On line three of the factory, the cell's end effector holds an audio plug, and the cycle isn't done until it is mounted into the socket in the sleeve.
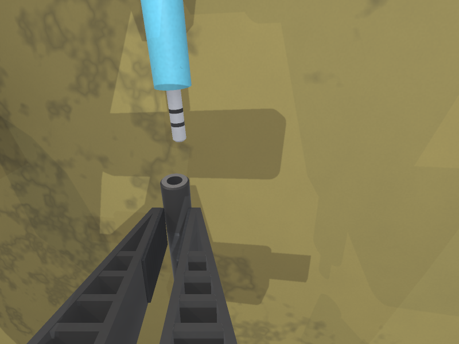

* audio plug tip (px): [179, 140]
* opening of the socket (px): [174, 180]
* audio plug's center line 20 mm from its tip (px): [169, 60]
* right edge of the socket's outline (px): [182, 179]
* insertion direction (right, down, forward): [0.00, 0.85, 0.53]
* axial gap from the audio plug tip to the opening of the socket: 9 mm
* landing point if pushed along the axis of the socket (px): [182, 168]

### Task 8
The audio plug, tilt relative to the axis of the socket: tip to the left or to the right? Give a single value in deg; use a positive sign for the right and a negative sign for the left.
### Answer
1.6

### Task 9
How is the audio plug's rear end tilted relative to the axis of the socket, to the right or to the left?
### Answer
left

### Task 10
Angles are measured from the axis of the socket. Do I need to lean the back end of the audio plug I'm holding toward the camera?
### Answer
Yes.

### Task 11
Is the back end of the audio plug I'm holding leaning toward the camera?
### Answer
No.

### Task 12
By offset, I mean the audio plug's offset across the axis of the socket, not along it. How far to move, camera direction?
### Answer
6 mm toward the camera.

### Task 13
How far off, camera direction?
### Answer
6 mm too far from the camera.
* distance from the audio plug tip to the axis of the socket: 6 mm
